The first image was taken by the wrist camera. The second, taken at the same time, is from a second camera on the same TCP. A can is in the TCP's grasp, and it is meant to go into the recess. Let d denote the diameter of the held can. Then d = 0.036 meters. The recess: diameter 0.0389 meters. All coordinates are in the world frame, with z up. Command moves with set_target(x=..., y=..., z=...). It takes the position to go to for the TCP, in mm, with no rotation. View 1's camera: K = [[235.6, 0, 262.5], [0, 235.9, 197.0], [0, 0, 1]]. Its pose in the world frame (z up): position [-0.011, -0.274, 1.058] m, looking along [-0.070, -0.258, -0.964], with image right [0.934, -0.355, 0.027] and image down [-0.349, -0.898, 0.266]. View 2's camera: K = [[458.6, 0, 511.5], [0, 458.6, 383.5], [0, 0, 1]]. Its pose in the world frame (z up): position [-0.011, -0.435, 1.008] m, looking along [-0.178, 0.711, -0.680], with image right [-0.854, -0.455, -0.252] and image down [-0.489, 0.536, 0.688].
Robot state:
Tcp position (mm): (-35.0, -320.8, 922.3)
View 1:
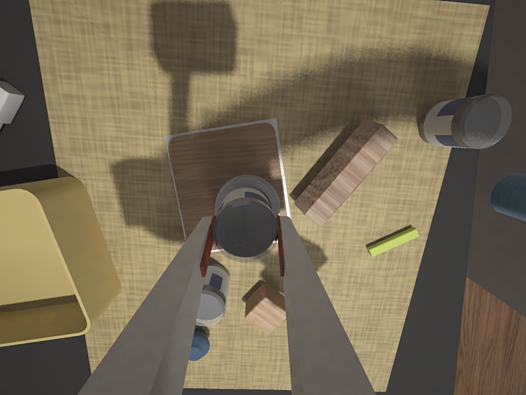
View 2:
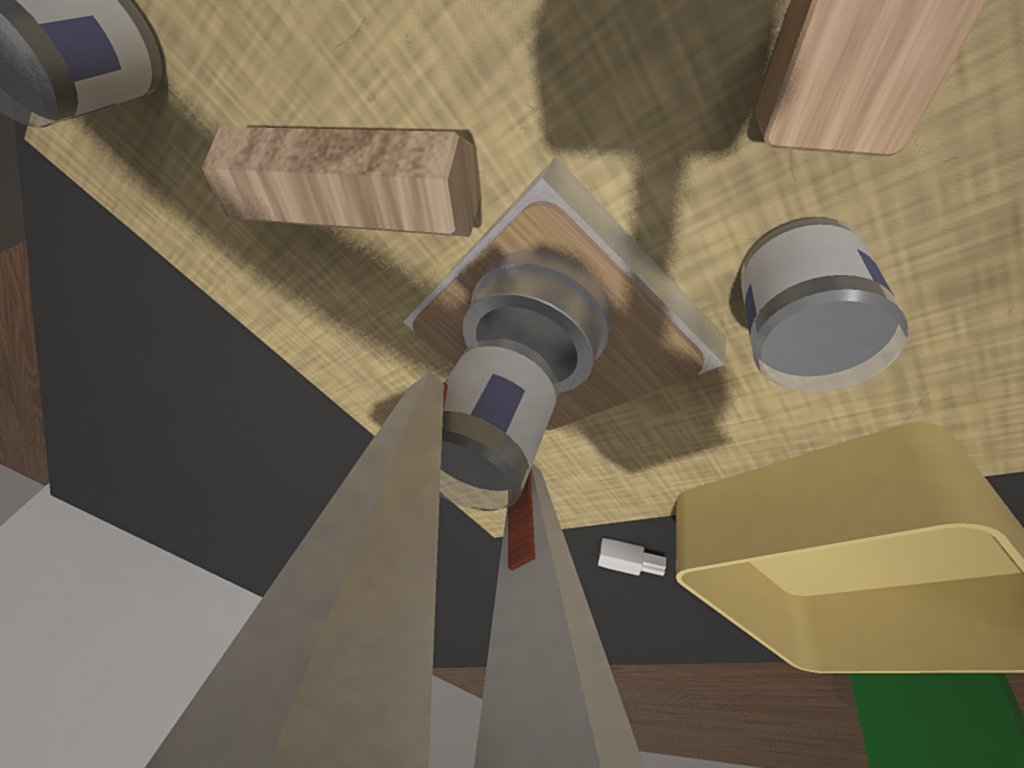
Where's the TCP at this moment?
(-35.0, -320.8, 922.3)
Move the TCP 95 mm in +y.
set_target(x=-35.0, y=-225.8, z=922.3)
